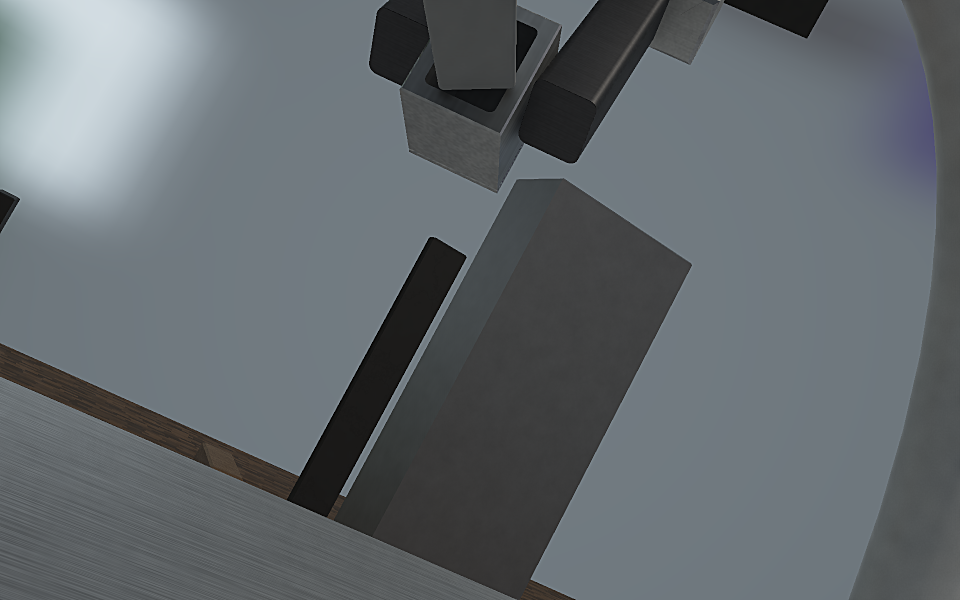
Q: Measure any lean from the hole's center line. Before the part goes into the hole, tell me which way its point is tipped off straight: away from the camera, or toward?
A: Away

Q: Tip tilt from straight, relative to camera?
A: 5° away from the camera.

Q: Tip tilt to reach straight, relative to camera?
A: 5° toward the camera.

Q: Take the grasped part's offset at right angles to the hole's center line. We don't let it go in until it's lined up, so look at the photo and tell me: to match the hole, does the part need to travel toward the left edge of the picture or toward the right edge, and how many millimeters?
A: Toward the right edge, 1 mm

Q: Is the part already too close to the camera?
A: No

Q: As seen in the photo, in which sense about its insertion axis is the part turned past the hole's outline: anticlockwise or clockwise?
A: anticlockwise

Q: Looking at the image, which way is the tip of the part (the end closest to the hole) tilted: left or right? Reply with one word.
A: right

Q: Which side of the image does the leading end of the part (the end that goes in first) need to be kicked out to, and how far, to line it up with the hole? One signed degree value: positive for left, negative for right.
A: 2°
